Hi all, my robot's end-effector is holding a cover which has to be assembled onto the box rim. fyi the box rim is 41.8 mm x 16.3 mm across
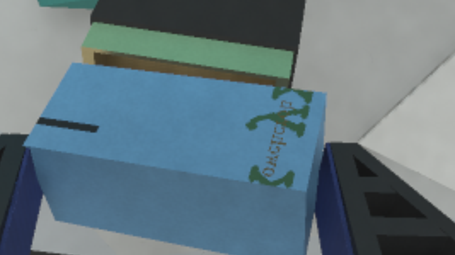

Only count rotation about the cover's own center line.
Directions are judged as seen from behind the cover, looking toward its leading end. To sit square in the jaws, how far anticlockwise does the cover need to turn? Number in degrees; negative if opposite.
-7.9
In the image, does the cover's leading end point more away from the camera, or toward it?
Away
